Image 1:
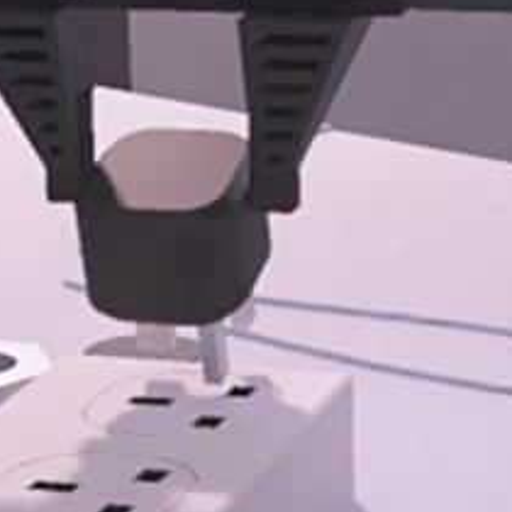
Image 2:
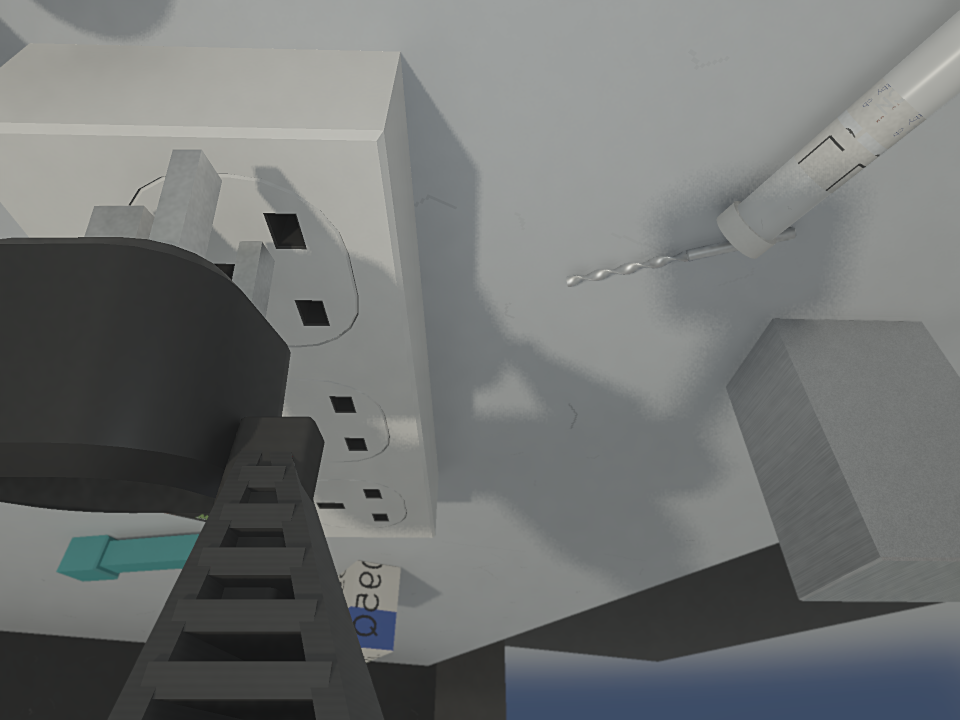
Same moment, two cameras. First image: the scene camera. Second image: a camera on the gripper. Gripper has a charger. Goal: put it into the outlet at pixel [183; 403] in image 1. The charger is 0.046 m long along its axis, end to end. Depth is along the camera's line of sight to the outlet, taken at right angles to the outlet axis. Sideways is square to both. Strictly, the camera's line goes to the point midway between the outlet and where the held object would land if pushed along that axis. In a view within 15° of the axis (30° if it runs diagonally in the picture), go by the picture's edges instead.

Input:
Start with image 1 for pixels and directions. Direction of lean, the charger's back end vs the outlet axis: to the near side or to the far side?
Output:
near side
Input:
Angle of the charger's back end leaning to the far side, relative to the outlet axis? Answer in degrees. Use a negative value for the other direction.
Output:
-15
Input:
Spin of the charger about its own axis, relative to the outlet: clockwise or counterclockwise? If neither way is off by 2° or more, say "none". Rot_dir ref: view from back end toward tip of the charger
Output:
none
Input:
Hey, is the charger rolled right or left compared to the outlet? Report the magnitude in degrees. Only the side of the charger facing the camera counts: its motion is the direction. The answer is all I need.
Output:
right, 1°
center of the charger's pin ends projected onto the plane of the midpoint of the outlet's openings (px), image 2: (186, 188)
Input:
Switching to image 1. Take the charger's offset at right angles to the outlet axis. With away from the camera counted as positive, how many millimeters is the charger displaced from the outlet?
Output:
20.3 mm
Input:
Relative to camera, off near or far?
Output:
Far
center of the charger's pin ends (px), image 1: (190, 349)
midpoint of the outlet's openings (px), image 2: (252, 275)
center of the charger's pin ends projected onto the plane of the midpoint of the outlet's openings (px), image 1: (190, 375)
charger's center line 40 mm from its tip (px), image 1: (169, 191)
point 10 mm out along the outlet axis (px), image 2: (238, 311)
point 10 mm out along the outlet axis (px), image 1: (181, 359)
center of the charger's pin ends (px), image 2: (173, 211)
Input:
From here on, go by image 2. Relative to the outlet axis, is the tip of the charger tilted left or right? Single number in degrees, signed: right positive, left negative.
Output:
-10
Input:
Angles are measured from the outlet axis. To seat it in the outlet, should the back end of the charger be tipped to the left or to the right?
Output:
left
